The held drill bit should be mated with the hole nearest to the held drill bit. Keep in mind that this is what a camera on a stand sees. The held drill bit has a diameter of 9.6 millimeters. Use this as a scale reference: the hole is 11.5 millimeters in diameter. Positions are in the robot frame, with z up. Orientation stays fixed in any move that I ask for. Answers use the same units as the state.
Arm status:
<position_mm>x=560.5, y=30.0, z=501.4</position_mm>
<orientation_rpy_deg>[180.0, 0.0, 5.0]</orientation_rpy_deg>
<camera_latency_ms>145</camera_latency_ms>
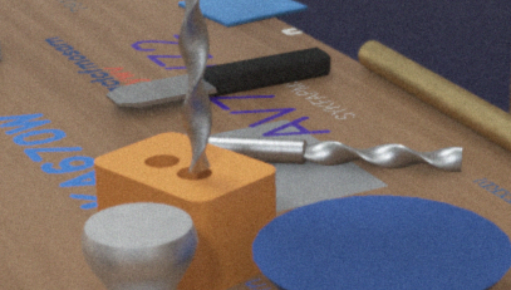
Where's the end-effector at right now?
x=560.5, y=30.0, z=501.4
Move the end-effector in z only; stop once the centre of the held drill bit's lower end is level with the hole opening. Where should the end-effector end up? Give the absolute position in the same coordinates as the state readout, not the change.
x=560.5, y=30.0, z=498.6
